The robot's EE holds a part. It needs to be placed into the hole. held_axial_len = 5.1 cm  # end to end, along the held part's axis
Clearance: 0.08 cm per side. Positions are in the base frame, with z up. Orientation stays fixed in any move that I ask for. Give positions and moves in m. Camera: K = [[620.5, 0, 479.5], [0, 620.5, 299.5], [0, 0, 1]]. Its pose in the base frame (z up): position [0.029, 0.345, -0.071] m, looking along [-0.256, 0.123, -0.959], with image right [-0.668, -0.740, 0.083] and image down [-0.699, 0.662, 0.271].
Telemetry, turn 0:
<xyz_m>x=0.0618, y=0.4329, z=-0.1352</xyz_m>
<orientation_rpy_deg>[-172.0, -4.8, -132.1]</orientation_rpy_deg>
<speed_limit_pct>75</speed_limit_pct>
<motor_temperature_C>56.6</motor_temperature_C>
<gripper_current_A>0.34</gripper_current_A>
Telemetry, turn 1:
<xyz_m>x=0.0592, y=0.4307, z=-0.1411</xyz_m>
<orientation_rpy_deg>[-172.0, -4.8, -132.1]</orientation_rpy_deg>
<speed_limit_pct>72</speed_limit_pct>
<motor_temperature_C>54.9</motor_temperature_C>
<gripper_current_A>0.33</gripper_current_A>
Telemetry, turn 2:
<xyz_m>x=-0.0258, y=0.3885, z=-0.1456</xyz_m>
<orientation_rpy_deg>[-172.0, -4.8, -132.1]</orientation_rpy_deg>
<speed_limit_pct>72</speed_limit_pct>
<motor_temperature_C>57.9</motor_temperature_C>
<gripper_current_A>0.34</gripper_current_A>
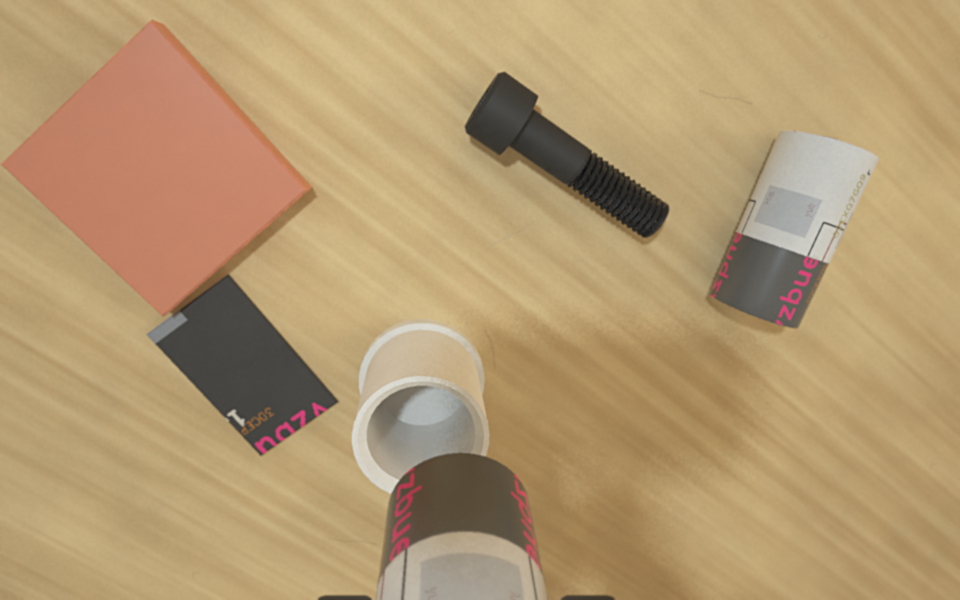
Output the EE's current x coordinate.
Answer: -0.0258
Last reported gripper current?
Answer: 0.34 A
